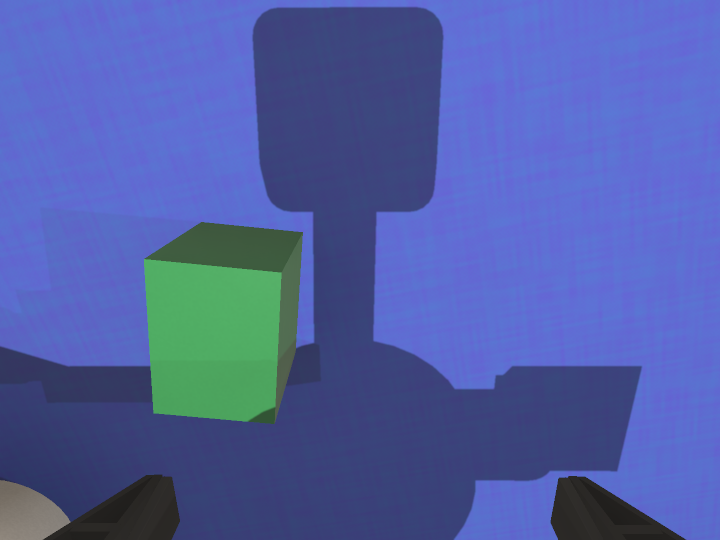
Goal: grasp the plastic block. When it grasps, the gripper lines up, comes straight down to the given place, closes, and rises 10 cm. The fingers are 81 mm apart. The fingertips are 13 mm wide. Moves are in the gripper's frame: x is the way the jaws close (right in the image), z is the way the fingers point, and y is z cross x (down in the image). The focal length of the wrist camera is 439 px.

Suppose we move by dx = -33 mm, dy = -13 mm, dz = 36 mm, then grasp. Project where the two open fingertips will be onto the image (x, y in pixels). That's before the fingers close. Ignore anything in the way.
[106, 358] and [390, 358]

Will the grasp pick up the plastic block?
Yes

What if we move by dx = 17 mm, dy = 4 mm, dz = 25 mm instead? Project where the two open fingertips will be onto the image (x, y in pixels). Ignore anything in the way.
[278, 433] and [576, 434]

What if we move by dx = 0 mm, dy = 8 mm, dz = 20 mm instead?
[212, 458] and [517, 459]
